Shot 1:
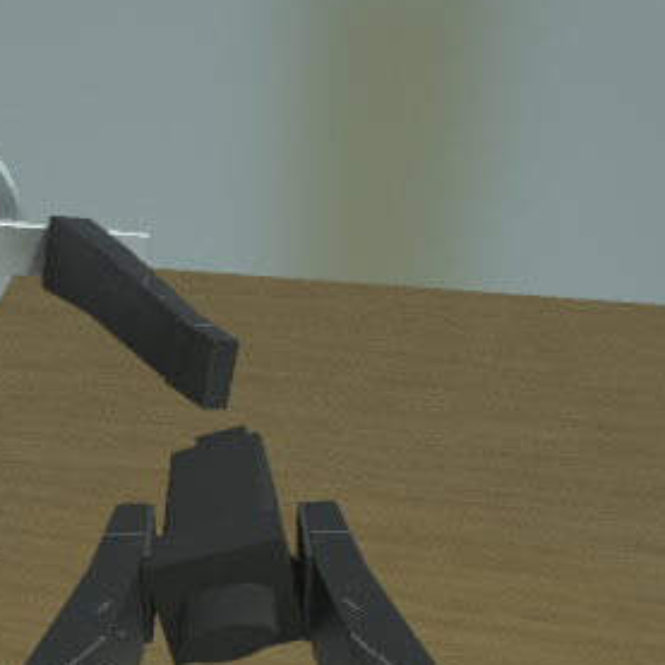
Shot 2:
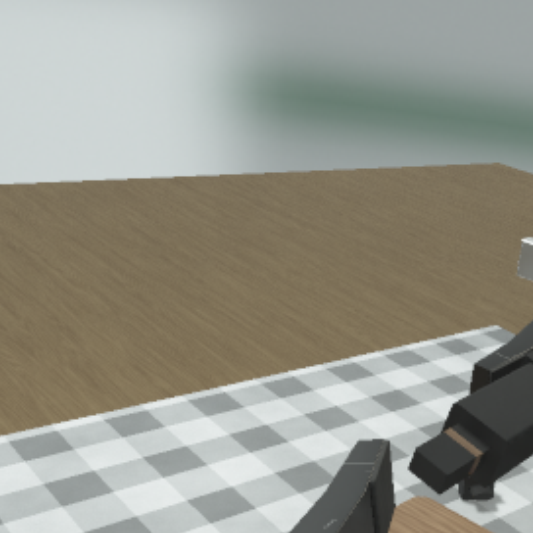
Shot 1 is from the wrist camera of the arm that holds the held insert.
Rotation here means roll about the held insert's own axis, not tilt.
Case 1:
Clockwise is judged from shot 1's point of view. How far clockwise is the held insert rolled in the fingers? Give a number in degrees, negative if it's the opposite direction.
-14
